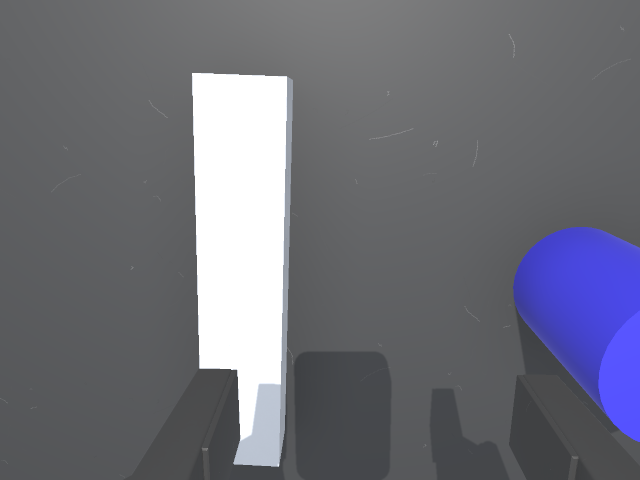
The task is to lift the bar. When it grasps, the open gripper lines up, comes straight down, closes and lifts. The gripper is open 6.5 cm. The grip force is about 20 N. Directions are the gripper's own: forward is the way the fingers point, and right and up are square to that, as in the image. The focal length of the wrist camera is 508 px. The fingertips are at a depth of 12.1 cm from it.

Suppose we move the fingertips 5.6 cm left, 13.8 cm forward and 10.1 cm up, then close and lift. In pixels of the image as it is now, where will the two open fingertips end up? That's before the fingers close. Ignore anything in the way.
[164, 33] and [307, 32]

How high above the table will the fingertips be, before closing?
0.6 cm

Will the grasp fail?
Yes.

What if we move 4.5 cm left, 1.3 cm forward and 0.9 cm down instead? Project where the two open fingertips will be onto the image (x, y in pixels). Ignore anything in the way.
[84, 402] and [323, 407]
